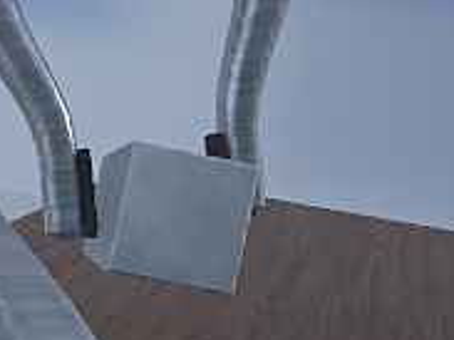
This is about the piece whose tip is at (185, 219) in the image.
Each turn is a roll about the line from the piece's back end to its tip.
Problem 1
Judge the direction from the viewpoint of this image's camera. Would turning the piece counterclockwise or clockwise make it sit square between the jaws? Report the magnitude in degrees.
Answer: counterclockwise, 18.0 degrees
